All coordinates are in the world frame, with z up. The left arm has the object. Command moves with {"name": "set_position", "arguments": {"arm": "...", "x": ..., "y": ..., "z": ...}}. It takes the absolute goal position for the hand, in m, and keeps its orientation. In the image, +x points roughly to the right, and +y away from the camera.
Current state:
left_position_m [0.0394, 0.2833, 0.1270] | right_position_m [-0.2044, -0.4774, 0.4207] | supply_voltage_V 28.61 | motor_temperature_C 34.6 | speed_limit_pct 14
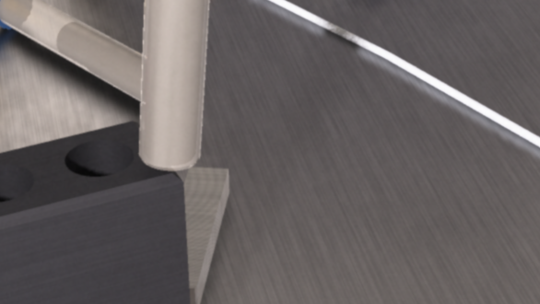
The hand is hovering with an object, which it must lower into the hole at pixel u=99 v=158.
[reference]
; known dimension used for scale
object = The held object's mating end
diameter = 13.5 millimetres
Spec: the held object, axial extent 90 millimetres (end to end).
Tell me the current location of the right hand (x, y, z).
[-0.2044, -0.4774, 0.4207]
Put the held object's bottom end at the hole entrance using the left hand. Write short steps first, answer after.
Now at [0.0394, 0.2833, 0.1270]
Move by [-0.0157, 0.0050, -0.0019]
x: 0.0394 - 0.0157 = 0.0237
y: 0.2833 + 0.0050 = 0.2883
z: 0.1270 - 0.0019 = 0.1251
Final answer: {"name": "set_position", "arguments": {"arm": "left", "x": 0.0237, "y": 0.2883, "z": 0.1251}}
